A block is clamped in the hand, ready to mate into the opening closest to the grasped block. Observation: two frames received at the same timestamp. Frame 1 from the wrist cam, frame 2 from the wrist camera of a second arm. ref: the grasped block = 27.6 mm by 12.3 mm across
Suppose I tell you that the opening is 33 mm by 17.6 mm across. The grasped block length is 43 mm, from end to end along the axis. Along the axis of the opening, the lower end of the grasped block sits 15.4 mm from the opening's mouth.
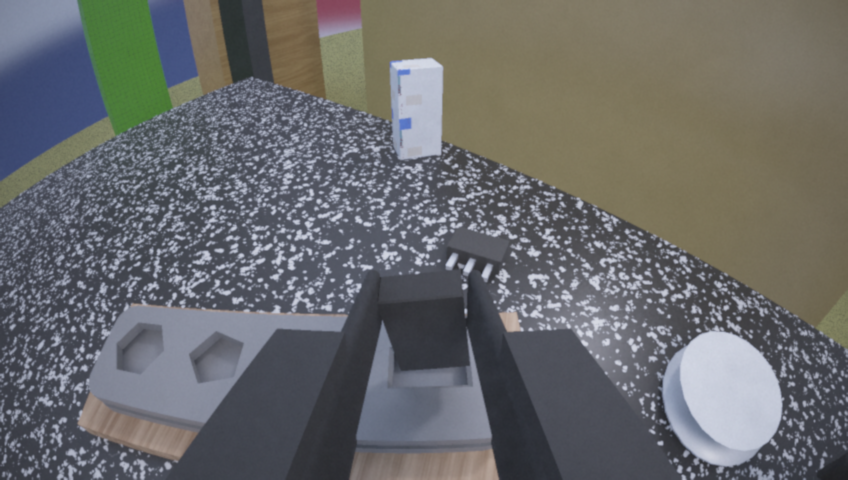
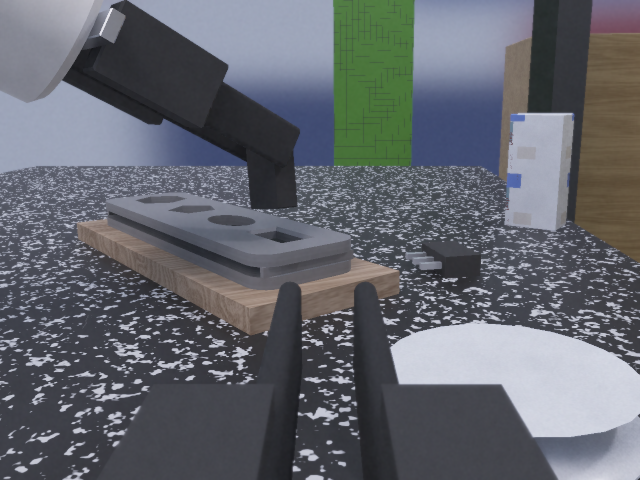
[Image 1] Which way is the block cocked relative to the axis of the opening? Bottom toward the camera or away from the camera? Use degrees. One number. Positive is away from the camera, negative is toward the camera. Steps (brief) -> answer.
If it were straight, the block would be seen about 31° from end-on
It's seen about 33° from end-on
Its back end leans 33 - 31 = 2° away from the camera, so its bottom points toward the camera
=> -2
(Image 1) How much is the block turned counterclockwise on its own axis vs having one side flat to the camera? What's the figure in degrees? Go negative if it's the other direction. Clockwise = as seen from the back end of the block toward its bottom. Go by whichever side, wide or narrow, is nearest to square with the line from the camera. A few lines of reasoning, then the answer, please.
Across its bottom, its midline runs from [403, 359] to [467, 354]
Square to the camera, that would run from [403, 363] to [466, 349]
So it's rolled about 10° clockwise
=> -10
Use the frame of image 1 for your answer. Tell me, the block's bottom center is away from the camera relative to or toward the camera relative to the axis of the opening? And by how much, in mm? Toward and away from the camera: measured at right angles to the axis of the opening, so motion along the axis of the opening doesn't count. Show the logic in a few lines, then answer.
Image 1: bottom at [435, 356], opening at [429, 366]
Image 2: bottom at [273, 208], opening at [278, 234]
Let g be the gap along the axis, d the offset away from image 1's camera, and s the offset to the right in image 1
s ≈ 2.2 mm
In image 1 it looks 4.1 mm out along the axis: 0.5 g + 0.87 d - 0.01 s = 4.1
In image 2 it looks 14.2 mm out along the axis: 0.98 g + 0.11 d - 0.19 s = 14.2
Solving: g = 15.4 mm, d = -4.1 mm
=> toward, 4.1 mm
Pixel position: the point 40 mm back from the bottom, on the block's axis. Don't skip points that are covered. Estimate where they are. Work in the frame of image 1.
[420, 291]
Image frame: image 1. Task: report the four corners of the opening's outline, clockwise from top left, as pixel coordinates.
[393, 350], [465, 349], [468, 382], [392, 384]
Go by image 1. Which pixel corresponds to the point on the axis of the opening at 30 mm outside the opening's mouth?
[430, 328]
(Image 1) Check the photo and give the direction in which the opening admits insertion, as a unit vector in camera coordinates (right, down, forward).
[0.00, 0.75, 0.66]
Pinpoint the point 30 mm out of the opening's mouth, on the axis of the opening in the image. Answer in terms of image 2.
[277, 179]
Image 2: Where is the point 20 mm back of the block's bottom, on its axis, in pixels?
[270, 170]
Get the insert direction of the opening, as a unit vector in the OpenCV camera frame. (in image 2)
[0.01, 0.98, 0.22]
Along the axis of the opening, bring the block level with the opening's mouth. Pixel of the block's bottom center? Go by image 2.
[274, 236]
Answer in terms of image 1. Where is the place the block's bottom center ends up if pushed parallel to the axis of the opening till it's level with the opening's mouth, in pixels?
[434, 374]
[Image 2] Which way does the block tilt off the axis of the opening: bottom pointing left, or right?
right
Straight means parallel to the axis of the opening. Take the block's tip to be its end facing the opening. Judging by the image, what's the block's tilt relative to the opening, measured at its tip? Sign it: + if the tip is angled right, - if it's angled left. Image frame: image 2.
3°
